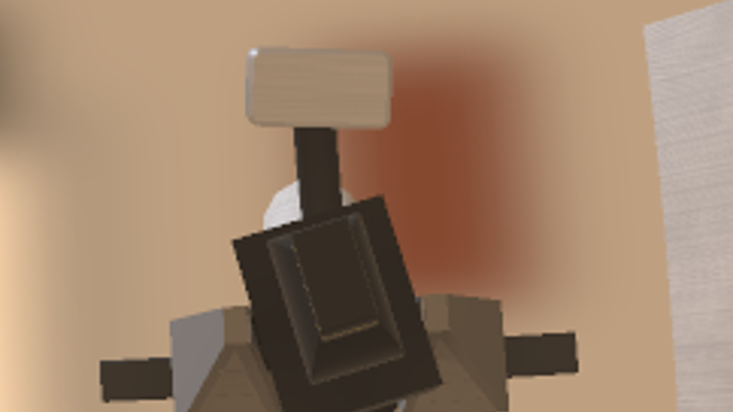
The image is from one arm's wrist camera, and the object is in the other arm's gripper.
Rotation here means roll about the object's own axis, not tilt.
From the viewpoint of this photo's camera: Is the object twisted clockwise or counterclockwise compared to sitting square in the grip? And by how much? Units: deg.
14° counterclockwise
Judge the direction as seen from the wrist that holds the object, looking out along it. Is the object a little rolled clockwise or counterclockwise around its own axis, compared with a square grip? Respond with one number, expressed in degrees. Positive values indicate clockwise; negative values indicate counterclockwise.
14
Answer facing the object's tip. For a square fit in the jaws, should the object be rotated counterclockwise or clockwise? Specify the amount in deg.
14° clockwise
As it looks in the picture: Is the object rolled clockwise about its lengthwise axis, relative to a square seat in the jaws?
no
